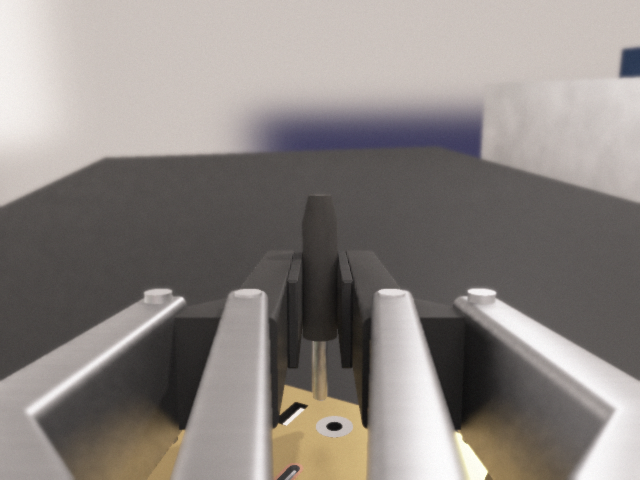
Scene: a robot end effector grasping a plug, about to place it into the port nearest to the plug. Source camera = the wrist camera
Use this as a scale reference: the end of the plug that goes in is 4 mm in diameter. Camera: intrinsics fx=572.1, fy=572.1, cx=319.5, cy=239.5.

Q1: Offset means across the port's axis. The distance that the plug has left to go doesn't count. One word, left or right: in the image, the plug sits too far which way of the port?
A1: left
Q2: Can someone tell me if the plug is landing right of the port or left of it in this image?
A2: It's landing left of it.
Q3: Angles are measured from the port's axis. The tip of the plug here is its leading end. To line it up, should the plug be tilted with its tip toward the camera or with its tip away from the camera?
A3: Tilt it 6° with its tip away from the camera.
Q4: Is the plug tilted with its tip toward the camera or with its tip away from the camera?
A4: It's tilted 6° with its tip toward the camera.
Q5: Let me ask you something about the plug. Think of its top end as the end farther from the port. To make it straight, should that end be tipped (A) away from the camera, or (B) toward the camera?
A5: B
